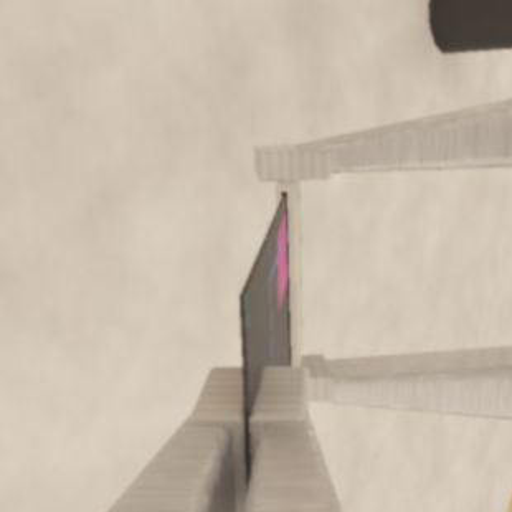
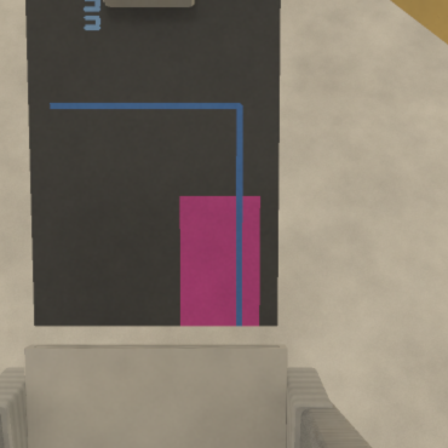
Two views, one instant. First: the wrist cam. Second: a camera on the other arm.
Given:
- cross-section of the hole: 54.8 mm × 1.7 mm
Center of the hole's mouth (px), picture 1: [286, 291]
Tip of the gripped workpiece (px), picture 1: [286, 297]
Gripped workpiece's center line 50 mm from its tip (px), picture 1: [269, 371]
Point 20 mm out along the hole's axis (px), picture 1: [281, 315]
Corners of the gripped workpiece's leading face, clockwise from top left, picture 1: [281, 202], [285, 202], [290, 386], [286, 386]
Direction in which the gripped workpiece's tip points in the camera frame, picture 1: [0.01, -0.26, 0.97]
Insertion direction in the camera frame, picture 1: [0.01, -0.26, 0.97]
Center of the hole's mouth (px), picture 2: [156, 346]
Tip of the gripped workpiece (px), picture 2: [156, 326]
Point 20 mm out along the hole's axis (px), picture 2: [156, 256]
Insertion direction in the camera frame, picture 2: [0.00, 1.00, 0.08]
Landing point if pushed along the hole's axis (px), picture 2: [156, 346]
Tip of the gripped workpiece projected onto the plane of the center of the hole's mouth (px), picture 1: [287, 292]
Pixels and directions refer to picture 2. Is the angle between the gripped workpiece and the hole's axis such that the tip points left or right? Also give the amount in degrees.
0°
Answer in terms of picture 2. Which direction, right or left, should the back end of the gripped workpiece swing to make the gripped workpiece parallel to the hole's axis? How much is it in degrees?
0°
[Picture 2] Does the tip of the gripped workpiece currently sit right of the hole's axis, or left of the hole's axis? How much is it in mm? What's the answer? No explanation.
0 mm
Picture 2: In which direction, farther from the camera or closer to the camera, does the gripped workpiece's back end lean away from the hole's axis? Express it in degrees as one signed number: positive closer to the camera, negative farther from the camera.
0
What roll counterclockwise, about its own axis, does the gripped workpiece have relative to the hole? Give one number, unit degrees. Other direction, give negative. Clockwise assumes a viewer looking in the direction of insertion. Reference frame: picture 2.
0
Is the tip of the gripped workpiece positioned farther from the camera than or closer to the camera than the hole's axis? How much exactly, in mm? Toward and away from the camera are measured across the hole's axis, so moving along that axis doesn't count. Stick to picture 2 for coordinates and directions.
0 mm
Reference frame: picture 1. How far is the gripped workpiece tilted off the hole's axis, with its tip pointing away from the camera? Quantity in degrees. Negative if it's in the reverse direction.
0
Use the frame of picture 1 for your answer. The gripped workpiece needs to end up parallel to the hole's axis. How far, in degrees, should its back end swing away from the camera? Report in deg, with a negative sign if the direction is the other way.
0
